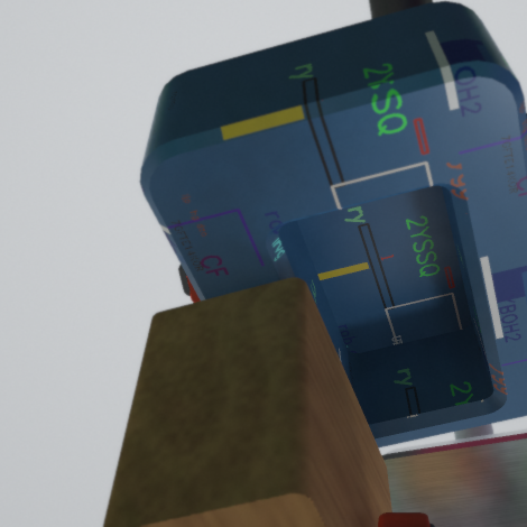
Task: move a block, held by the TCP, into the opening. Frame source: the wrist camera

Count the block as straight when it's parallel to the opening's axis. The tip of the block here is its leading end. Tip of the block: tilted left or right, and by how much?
Right by 2°

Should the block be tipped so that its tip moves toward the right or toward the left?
Its tip should move toward the left.

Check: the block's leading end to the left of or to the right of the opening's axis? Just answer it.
Left

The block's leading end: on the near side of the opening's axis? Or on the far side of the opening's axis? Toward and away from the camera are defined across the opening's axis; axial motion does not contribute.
Far side

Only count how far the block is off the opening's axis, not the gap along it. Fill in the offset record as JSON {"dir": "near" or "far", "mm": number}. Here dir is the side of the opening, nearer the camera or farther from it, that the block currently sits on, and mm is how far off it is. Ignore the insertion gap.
{"dir": "far", "mm": 13.7}

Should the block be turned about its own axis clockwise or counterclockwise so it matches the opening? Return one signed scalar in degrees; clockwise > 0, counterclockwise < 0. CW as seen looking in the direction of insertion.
+2

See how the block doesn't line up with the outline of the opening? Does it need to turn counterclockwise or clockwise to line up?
clockwise

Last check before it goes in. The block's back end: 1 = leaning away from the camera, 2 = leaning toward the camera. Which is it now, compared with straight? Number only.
2

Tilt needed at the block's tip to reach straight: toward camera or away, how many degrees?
Toward, 3°

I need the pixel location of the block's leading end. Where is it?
(279, 400)

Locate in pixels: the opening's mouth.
(398, 329)

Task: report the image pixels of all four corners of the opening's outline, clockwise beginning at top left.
(274, 234), (451, 190), (498, 405), (359, 436)

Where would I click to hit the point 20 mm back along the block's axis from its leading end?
(277, 506)

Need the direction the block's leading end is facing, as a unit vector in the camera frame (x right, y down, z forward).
[-0.03, -0.50, 0.86]

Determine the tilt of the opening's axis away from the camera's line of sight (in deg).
50°

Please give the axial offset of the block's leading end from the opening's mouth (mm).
2.0 mm

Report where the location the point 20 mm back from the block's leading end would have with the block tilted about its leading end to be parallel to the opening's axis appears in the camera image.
(281, 510)
